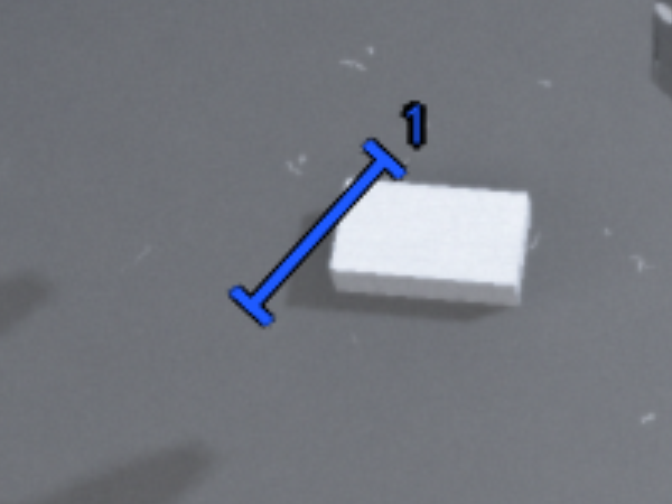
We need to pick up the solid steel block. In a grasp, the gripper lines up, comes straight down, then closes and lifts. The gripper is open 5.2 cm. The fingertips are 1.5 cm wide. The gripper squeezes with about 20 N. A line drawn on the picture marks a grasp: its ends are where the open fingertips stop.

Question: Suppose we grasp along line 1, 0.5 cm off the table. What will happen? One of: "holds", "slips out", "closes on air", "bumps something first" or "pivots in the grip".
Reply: slips out
